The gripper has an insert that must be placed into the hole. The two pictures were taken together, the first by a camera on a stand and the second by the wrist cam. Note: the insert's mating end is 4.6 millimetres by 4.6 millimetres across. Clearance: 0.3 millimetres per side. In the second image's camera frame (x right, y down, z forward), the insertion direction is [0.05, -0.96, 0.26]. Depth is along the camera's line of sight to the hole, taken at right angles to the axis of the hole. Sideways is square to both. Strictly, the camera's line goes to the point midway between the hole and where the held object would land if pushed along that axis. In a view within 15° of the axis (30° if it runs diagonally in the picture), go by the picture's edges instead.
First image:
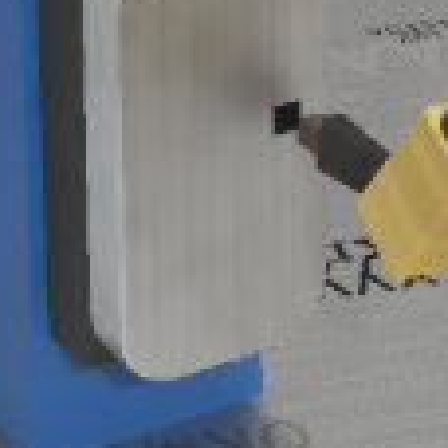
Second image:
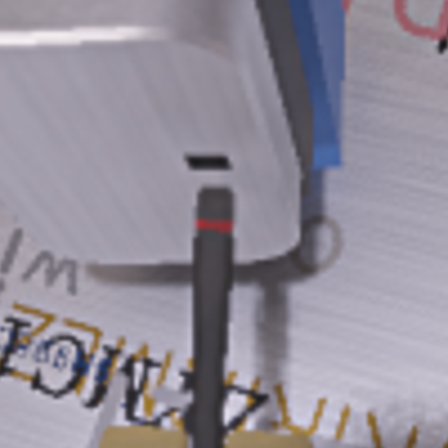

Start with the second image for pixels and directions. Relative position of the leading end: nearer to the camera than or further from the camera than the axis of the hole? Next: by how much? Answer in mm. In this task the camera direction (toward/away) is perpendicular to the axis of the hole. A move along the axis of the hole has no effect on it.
0.4 mm nearer

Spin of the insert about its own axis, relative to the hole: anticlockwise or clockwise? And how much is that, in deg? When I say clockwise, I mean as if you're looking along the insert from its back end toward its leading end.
Hard to tell from this view: probably between 32° clockwise and 3° anticlockwise. A closer look or another angle would help.

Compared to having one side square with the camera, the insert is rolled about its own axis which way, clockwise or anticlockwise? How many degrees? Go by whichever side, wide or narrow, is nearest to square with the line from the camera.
Can't tell exactly from this view: probably between 26° clockwise and 29° anticlockwise. A closer look or another angle would help.

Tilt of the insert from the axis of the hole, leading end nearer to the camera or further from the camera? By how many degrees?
0°

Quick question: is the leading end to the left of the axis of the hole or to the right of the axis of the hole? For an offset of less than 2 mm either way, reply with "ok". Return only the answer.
ok

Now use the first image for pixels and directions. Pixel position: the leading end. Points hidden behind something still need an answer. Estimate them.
(306, 124)

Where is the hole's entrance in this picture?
(286, 118)

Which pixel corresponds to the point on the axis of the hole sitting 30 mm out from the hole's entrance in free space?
(398, 197)

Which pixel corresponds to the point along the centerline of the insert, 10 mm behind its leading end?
(342, 150)

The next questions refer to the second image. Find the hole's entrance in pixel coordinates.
(208, 162)

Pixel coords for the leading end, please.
(216, 190)

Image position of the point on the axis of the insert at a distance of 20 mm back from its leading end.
(210, 352)

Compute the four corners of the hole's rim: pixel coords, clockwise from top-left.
(183, 155), (226, 153), (232, 169), (190, 170)

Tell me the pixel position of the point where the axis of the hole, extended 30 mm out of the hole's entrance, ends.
(198, 404)

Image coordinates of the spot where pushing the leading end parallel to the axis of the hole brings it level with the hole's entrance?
(217, 161)

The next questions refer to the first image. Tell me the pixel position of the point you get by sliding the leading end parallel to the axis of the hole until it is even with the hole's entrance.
(292, 115)
